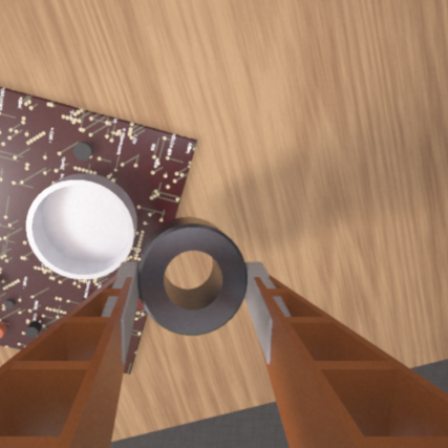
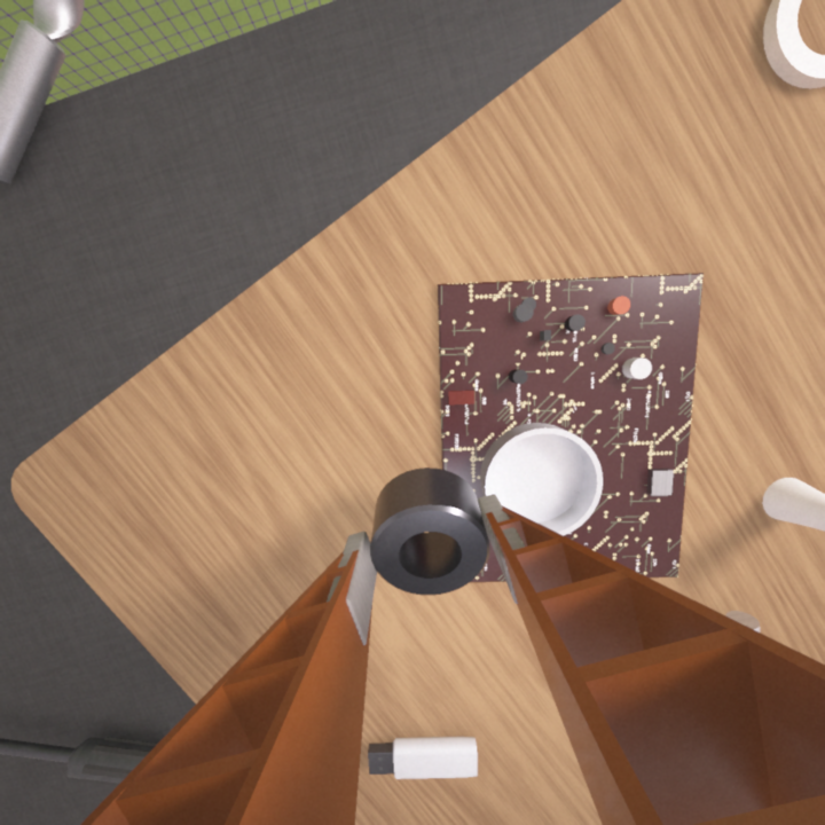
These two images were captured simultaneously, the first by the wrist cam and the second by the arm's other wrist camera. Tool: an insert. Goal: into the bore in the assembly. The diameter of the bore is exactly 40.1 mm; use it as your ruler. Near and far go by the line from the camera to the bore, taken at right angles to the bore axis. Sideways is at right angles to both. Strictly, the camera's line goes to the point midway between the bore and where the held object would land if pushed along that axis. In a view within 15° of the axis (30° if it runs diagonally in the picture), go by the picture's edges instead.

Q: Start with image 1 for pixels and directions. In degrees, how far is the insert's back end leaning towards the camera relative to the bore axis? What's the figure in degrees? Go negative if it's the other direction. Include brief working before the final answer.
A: Leading end at (188, 264)
10 mm back along its center line: (190, 271)
If it were straight, that would be at (188, 278)
The difference has a component of 6.9 px closer to the camera
At about 2.58 px/mm, that's 6.9 / 2.58 = 2.7 mm
Its back end leans asin(2.7 / 10) = 16° that way, so its leading end points farther from the camera
Answer: 16
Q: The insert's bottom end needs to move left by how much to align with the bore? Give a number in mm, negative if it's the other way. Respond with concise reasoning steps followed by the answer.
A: Leading end at (188, 264), bore at (80, 231)
Gap along the axis ≈ 11.4 mm
Pushed straight in, it lands at (187, 249)
Its miss has a component of 107.6 px right
Scale that way ≈ 2.42 px/mm
Offset = 107.6 / 2.42 = 44.5 mm
Answer: 44.5
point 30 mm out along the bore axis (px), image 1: (52, 271)
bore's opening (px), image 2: (543, 485)
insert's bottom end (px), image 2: (426, 511)
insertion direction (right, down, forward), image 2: [0.01, -0.15, 0.99]
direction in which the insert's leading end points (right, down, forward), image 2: [-0.01, -0.41, 0.91]
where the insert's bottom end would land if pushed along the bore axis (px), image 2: (426, 498)
